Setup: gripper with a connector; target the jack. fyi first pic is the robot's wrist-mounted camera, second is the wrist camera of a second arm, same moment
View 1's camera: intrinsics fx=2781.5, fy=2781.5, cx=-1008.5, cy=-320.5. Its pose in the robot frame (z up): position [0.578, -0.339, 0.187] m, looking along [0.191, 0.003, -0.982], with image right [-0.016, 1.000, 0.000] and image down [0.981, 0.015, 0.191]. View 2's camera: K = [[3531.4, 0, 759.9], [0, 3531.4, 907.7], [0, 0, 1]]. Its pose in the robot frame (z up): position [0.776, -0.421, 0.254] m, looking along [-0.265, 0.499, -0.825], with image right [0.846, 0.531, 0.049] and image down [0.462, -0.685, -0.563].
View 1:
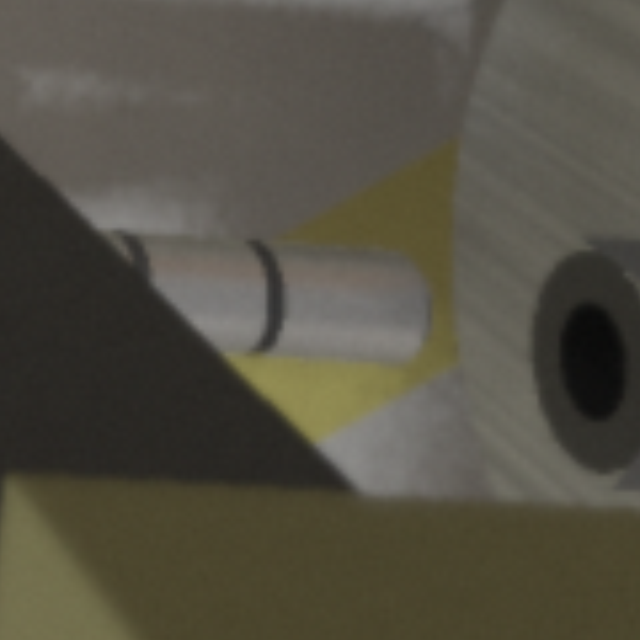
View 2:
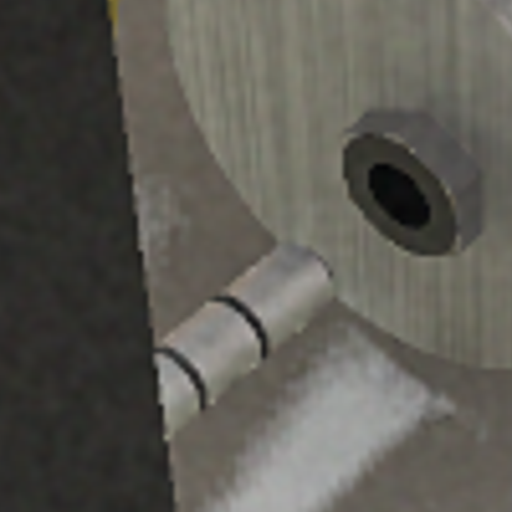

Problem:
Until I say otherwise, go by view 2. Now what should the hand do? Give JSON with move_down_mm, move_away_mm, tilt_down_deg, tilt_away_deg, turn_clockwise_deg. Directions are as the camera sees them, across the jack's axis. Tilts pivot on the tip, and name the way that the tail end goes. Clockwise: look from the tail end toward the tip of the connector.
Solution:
{"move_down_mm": 0.4, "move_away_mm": -2.6, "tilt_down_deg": 3, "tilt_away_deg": 1, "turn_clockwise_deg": 0}
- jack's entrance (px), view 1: (593, 361)
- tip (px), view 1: (410, 308)
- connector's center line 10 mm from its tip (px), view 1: (238, 296)
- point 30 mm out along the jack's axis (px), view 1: (60, 333)
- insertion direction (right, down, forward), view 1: [1.00, 0.05, 0.01]
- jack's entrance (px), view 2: (399, 196)
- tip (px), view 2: (312, 269)
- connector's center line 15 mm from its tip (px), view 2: (190, 368)
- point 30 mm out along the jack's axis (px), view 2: (168, 409)
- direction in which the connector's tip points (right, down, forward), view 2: [0.59, -0.63, 0.51]
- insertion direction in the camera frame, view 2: [0.56, -0.67, 0.49]
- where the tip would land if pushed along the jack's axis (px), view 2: (383, 203)
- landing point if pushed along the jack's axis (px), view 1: (579, 317)
